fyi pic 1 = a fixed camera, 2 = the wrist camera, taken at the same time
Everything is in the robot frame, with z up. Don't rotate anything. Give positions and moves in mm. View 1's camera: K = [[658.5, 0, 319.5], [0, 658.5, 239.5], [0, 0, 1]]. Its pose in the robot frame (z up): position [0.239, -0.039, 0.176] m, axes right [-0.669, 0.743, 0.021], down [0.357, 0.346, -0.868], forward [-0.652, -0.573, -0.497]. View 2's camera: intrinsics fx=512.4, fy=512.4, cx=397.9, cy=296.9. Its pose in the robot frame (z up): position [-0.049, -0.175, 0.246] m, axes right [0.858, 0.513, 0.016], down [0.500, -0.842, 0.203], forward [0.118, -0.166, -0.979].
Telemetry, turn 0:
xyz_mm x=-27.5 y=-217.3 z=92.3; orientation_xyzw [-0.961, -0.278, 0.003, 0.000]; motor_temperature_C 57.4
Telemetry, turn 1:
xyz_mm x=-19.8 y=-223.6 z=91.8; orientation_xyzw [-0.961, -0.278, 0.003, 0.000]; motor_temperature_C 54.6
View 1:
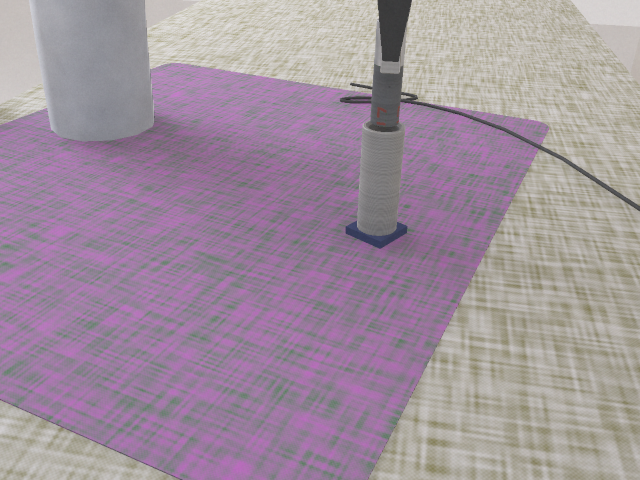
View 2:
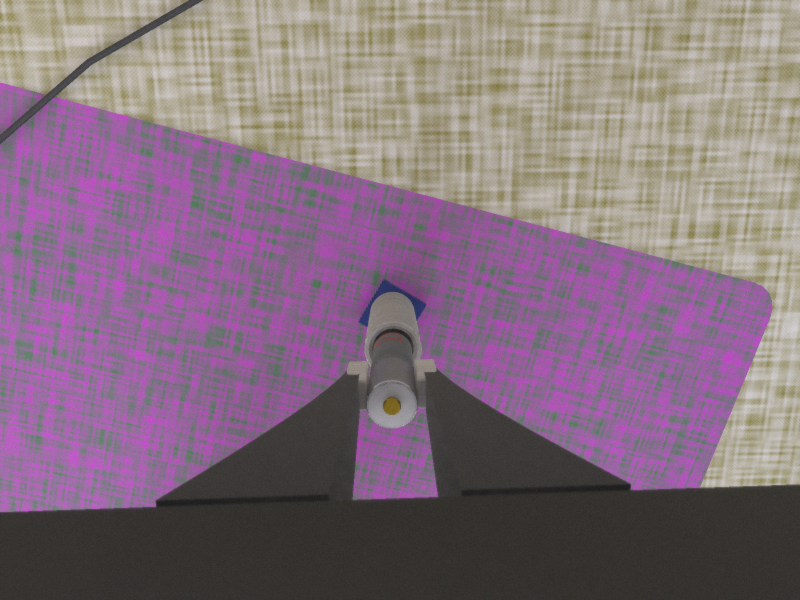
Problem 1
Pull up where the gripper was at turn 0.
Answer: x=-27.5 y=-217.3 z=92.3
